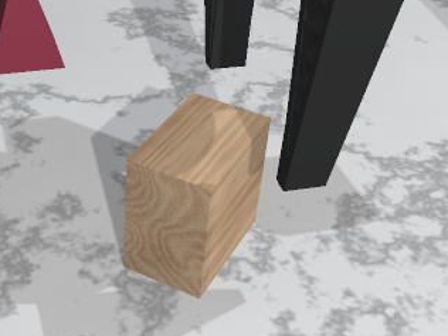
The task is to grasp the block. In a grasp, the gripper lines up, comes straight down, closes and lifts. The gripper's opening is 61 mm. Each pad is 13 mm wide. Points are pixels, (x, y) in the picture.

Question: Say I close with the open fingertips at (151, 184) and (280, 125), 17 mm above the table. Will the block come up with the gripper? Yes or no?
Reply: No
